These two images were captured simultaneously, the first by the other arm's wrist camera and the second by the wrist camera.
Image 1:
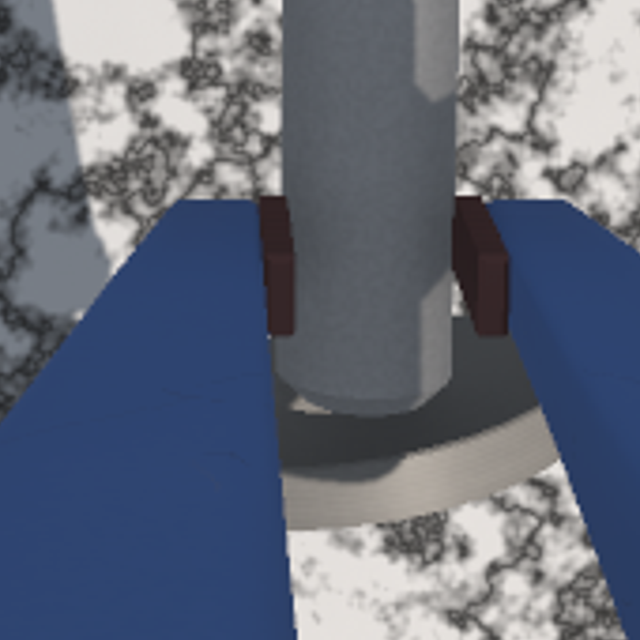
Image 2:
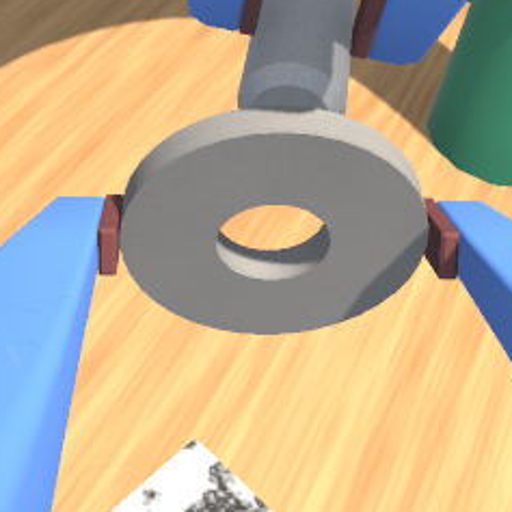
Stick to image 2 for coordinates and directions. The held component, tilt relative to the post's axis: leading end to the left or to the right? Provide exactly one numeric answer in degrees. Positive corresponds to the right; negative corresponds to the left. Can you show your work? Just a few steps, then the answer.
Leading end at (270, 214)
10 mm back along its center line: (275, 273)
If it were straight, that would be at (261, 271)
The difference has a component of 14.1 px to the right
At about 7.93 px/mm, that's 14.1 / 7.93 = 1.8 mm
Its back end leans asin(1.8 / 10) = 10° that way, so its leading end points to the left
Answer: -10
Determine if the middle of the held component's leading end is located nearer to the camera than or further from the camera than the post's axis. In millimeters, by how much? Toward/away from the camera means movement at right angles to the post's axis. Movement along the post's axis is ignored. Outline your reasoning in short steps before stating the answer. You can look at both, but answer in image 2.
Image 2: leading end at (270, 214), post at (289, 115)
Image 1: leading end at (355, 382), post at (363, 395)
Let g be the gap along the axis, d the offset away from image 2's camera, and s the offset to the right in image 2
s ≈ -0.4 mm
In image 2 it looks 13.5 mm out along the axis: 0.67 g + 0.75 d = 13.5
In image 1 it looks -1.1 mm out along the axis: 0.95 g - 0.31 d - 0.01 s = -1.1
Solving: g = 3.6 mm, d = 14.7 mm
Answer: 14.7 mm further
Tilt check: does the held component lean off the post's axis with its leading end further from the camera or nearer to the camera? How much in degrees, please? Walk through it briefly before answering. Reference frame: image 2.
Leading end at (270, 214)
10 mm back along its center line: (275, 273)
If it were straight, that would be at (261, 271)
The difference has a component of 0.4 px further from the camera
At about 5.09 px/mm, that's 0.4 / 5.09 = 0.1 mm
Its back end leans asin(0.1 / 10) = 1° that way, so its leading end points nearer to the camera
Answer: 1° nearer
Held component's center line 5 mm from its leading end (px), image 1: (364, 435)
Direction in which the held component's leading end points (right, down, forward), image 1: [-0.17, -0.98, -0.07]
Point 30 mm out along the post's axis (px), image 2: (260, 303)
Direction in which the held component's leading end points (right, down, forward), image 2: [0.01, -0.63, 0.77]
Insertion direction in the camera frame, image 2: [0.19, -0.61, 0.77]
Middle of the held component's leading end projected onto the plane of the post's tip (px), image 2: (273, 194)
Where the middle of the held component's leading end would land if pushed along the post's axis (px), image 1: (356, 342)
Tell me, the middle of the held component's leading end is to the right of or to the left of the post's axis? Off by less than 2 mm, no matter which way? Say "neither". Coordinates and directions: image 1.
neither
